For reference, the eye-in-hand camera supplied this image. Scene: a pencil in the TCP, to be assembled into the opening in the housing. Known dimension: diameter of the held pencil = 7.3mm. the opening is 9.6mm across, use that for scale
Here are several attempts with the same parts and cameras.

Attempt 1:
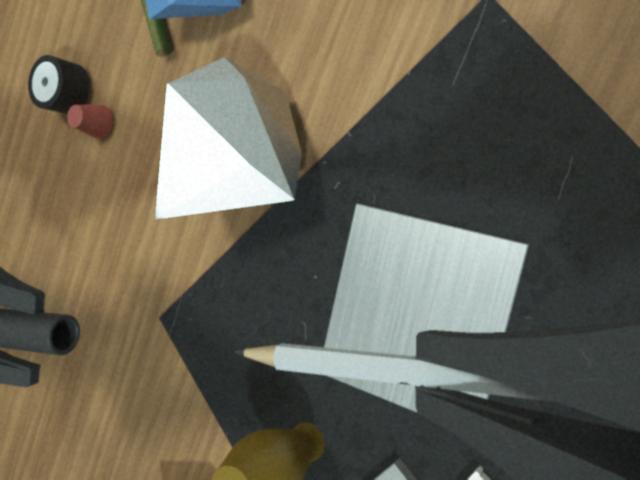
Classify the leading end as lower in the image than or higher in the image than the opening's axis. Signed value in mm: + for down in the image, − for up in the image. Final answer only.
-0.8
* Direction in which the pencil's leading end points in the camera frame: [-0.92, -0.01, 0.39]

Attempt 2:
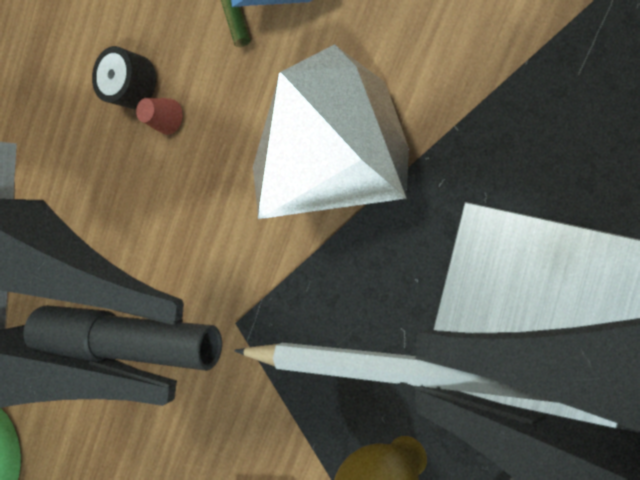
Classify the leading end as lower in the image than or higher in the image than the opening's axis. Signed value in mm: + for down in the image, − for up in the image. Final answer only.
0.0
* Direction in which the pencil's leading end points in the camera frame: [-0.92, -0.02, 0.39]

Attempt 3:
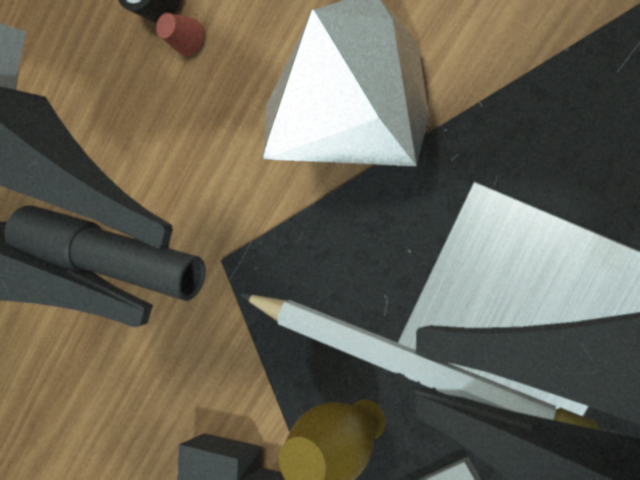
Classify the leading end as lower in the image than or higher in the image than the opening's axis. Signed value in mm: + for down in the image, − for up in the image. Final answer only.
0.3
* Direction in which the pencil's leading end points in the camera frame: [-0.88, -0.31, 0.36]
